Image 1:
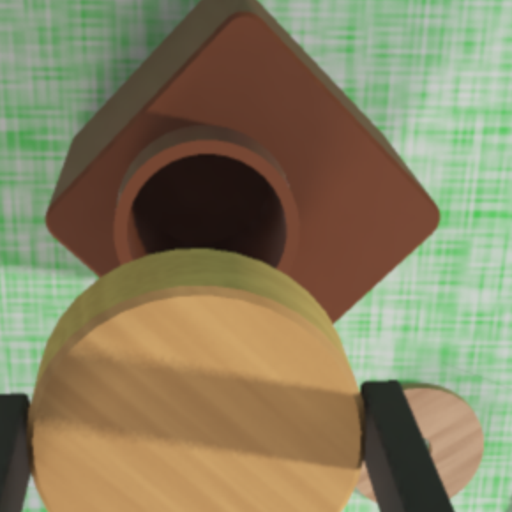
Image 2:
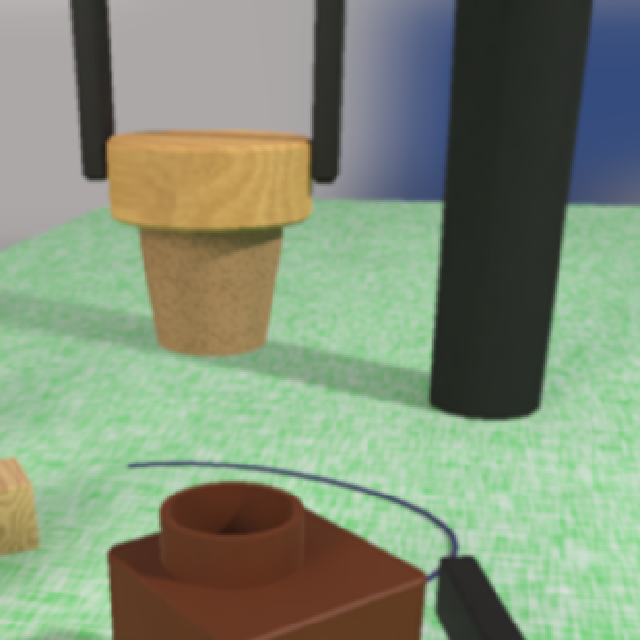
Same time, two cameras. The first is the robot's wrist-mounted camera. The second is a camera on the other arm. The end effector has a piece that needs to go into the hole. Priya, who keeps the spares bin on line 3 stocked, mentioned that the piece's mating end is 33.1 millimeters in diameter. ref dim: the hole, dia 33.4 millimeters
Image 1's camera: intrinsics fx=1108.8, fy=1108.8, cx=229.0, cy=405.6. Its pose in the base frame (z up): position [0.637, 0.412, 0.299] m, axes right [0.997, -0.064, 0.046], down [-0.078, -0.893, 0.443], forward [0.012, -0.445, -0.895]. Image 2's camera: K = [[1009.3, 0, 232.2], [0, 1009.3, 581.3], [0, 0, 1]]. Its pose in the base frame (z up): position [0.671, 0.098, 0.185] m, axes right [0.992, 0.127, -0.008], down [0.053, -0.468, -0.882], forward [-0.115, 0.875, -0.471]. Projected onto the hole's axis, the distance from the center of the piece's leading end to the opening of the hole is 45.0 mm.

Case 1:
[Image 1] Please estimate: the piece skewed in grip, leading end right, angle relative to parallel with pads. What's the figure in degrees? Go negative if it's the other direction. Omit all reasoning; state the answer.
-1
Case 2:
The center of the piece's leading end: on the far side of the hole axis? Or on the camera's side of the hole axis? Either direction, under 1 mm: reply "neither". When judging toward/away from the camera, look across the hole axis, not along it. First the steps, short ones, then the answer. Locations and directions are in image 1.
Image 1: leading end at [189, 322], hole at [207, 233]
Image 2: leading end at [211, 341], hole at [231, 508]
Let g be the gap along the axis, d the offset away from image 1's camera, and s the offset to the right in image 1
s ≈ -4.4 mm
In image 1 it looks 14.9 mm out along the axis: 0.3 g + 0.95 d + 0.03 s = 14.9
In image 2 it looks 40.8 mm out along the axis: 0.91 g - 0.4 d - 0.06 s = 40.8
Solving: g = 45.2 mm, d = 1.5 mm
So: Far side
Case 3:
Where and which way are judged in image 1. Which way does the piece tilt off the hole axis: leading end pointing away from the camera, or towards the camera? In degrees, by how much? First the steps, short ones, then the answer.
If it were straight, the piece would be seen about 22° from end-on
It's seen about 22° from end-on
Its back end leans 22 - 22 = 0°
So: 0 deg
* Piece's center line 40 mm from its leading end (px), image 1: [196, 429]
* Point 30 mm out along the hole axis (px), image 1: [211, 282]
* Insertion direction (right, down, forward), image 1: [-0.05, -0.44, 0.90]
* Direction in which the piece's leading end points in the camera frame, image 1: [-0.06, -0.44, 0.89]
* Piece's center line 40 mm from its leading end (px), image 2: [210, 165]
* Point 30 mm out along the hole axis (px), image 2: [230, 399]
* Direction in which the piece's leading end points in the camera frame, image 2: [0.00, 0.88, 0.47]
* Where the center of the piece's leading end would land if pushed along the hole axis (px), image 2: [214, 510]
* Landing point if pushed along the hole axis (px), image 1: [186, 241]
